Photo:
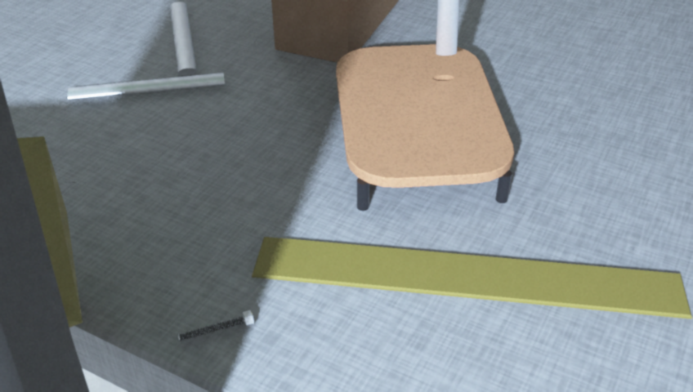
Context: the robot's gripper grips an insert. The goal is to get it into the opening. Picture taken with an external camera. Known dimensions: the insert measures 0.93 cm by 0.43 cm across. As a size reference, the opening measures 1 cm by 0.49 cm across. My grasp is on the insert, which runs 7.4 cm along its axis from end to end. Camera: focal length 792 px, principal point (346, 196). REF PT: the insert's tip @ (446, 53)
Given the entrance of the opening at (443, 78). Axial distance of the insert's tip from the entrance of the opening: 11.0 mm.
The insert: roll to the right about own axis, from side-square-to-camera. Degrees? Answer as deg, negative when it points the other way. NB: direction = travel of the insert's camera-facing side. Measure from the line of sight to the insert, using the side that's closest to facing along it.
8
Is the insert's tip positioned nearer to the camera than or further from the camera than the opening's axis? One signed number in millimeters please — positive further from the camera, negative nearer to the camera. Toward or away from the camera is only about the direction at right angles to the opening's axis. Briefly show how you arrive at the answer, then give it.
Lower end at (446, 53), opening at (443, 78)
Gap along the axis ≈ 11.0 mm
Pushed straight in, it lands at (444, 74)
Its miss has a component of 3.8 px further from the camera
Scale that way ≈ 1.15 px/mm
Offset = 3.8 / 1.15 = 3.3 mm
Answer: 3.3
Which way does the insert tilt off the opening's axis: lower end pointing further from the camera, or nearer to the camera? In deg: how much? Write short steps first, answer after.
If it were straight, the insert would be seen about 60° from end-on
It's seen about 61° from end-on
Its upper end leans 61 - 60 = 1° further from the camera, so its lower end points nearer to the camera
Answer: Nearer, 1°
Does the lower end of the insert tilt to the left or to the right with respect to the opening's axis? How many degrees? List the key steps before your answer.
Lower end at (446, 53)
20 mm back along its center line: (448, 11)
If it were straight, that would be at (449, 12)
The difference has a component of 1.7 px to the left
At about 2.33 px/mm, that's 1.7 / 2.33 = 0.7 mm
Its upper end leans asin(0.7 / 20) = 2° that way, so its lower end points to the right
Answer: Right, 2°
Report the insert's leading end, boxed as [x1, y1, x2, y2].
[436, 50, 456, 55]
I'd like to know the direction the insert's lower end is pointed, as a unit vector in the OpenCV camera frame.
[0.04, 0.78, 0.63]
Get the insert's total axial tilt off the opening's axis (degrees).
2°
